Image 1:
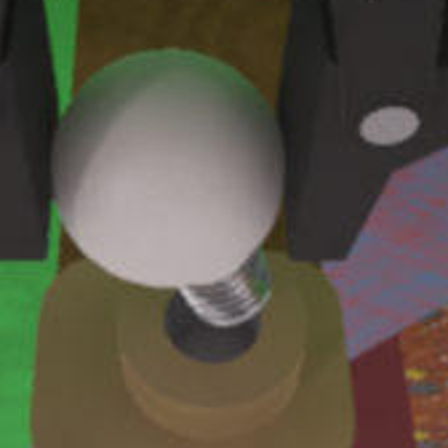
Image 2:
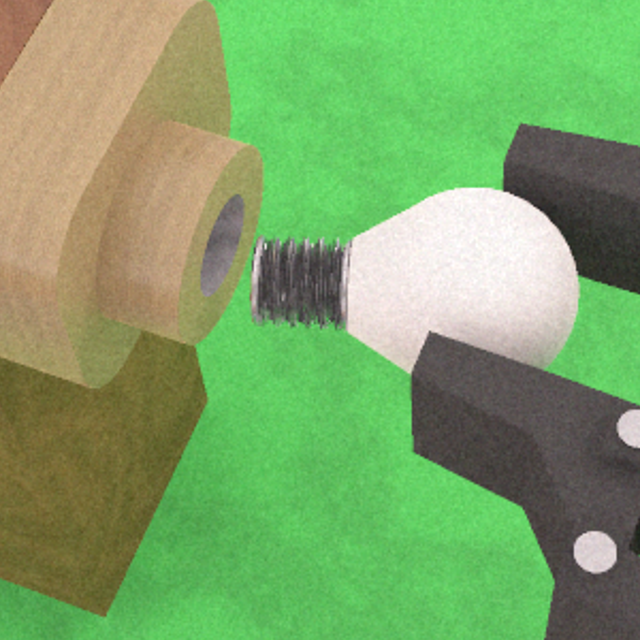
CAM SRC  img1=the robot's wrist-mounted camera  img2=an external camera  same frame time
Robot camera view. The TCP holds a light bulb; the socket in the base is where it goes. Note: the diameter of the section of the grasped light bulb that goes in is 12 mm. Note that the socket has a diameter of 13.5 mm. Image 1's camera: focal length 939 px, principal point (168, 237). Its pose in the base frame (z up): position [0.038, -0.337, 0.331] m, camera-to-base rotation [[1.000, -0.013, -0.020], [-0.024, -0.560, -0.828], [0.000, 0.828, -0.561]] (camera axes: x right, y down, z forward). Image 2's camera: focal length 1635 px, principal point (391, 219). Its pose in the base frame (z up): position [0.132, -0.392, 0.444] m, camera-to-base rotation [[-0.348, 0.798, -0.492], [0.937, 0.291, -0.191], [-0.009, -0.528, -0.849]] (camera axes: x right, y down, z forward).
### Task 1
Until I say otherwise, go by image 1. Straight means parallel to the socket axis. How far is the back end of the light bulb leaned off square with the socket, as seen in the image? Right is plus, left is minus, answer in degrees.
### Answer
-16°

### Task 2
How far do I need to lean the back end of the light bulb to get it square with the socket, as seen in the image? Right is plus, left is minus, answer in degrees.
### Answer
16°

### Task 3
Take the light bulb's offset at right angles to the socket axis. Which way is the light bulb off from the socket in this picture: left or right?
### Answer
right

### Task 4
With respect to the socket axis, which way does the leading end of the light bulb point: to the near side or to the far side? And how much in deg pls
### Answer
2° to the far side

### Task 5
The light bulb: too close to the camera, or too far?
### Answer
Too far

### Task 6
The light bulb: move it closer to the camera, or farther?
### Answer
Closer
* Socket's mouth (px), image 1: (212, 319)
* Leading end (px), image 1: (230, 288)
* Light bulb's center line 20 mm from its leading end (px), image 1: (186, 205)
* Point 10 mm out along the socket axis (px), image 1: (213, 281)
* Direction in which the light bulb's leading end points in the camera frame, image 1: [0.31, 0.53, 0.79]
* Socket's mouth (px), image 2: (222, 245)
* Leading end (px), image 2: (256, 280)
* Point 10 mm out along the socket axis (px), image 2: (296, 269)
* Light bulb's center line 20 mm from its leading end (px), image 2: (415, 288)
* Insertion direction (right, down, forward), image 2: [-0.94, -0.29, 0.19]
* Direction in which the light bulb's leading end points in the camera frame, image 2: [-1.00, -0.05, 0.05]
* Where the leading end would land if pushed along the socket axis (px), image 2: (216, 267)
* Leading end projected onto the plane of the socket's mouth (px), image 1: (228, 308)

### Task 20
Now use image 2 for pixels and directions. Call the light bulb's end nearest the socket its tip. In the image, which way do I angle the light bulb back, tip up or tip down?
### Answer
Tip up

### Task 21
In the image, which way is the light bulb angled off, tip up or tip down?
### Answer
Tip down
